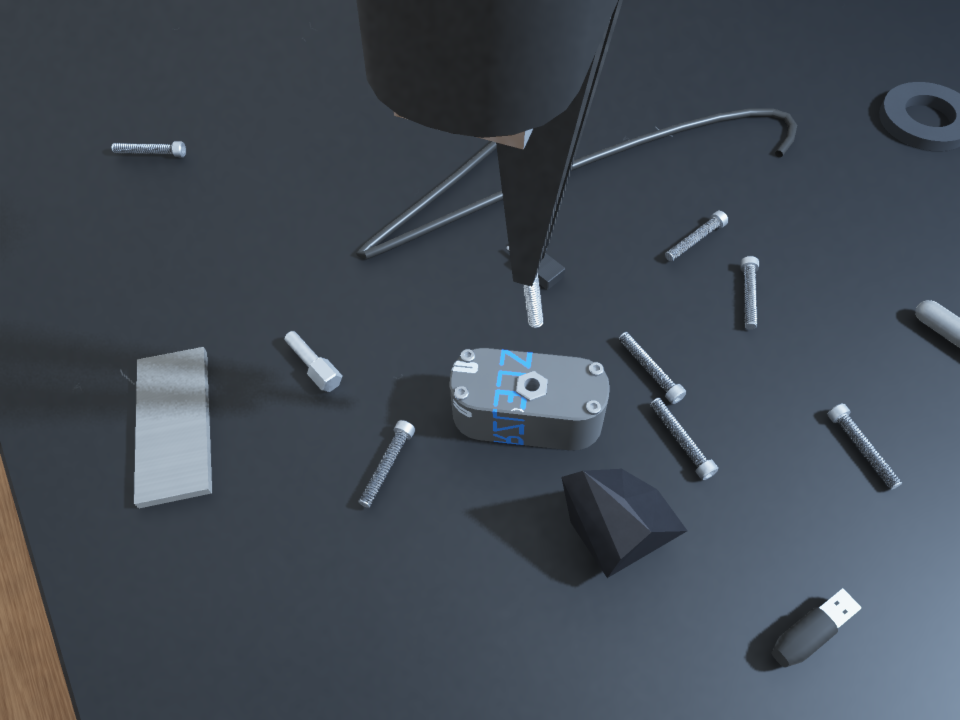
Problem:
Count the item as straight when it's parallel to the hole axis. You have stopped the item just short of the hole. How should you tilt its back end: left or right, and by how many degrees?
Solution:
Right, 7°
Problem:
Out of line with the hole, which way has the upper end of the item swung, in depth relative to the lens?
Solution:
Away from the lens
